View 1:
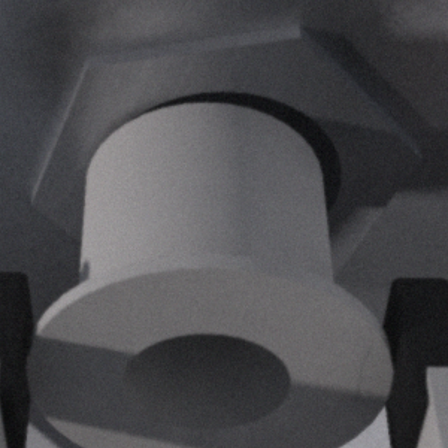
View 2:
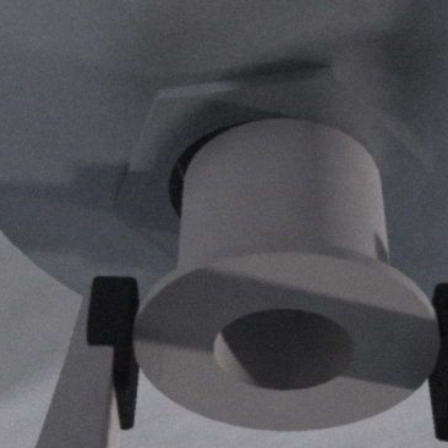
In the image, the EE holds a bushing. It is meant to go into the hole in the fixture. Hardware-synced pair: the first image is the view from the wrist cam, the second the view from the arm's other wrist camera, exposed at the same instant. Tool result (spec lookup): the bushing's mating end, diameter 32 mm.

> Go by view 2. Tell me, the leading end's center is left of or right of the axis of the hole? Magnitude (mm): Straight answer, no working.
Right, 2.2 mm
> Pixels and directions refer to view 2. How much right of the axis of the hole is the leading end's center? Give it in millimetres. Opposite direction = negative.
2.2
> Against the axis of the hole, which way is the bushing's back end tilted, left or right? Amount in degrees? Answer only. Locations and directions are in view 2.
0°
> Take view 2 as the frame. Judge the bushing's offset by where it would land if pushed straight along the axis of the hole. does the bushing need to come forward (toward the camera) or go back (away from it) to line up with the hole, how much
back, 0.7 mm
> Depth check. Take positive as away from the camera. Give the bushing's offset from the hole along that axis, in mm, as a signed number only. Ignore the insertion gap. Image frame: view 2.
-0.7
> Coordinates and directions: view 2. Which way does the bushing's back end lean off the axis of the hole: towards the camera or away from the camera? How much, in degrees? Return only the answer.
Towards, 1°
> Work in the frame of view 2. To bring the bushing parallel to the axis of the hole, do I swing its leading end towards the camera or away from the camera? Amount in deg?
Towards, 1°
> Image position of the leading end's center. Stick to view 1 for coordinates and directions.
[202, 188]
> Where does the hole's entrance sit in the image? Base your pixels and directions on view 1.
[218, 182]
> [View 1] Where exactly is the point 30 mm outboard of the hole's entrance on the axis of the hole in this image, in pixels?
[224, 359]
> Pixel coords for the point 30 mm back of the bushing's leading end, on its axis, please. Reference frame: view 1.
[205, 369]
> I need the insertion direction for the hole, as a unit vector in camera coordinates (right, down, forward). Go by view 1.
[0.08, -0.71, 0.70]
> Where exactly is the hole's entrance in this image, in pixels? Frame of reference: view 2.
[267, 192]
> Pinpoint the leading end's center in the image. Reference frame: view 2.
[280, 191]
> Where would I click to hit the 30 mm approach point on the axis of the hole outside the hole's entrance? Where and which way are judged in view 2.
[267, 342]
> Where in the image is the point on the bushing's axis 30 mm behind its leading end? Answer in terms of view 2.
[283, 339]
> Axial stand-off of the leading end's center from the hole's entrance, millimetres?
0.5 mm
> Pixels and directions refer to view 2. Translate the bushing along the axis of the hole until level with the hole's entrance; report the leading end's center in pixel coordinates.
[280, 189]
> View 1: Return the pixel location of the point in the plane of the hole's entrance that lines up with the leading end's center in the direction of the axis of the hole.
[202, 186]
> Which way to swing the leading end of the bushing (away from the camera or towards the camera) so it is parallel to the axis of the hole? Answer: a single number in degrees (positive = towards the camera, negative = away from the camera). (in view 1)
-1
